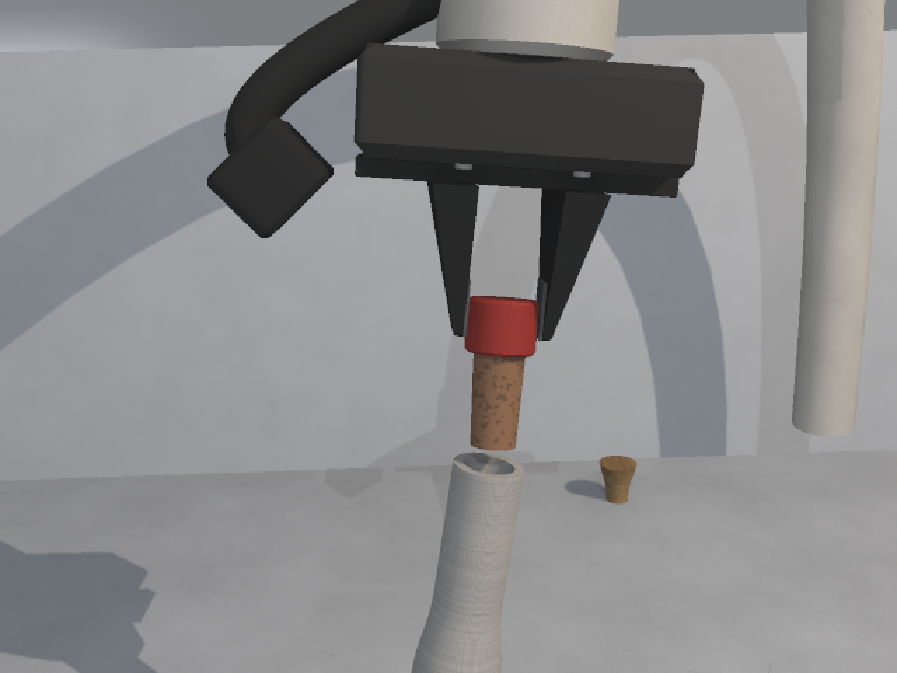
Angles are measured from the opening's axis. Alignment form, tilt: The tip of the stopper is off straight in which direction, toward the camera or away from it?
The tip is off straight by 5° toward the camera.
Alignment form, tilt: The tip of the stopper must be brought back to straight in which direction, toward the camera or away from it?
The tip must be brought back 5° away from the camera.
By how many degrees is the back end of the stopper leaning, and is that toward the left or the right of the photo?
5°, toward the left.
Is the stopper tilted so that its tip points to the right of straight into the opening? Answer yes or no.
yes
